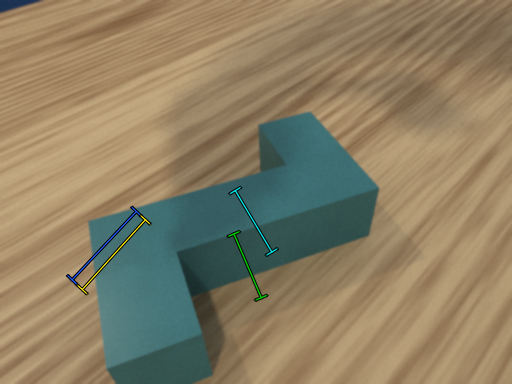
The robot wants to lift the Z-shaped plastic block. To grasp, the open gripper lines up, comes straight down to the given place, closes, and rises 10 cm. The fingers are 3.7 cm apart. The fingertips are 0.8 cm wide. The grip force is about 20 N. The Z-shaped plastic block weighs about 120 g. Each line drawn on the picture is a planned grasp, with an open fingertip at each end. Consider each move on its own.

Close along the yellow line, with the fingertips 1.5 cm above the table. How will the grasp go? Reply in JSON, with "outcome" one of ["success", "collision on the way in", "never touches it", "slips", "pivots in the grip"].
{"outcome": "slips"}

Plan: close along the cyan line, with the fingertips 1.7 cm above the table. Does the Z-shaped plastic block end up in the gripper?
Yes.

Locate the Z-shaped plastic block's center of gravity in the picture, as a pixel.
(239, 229)
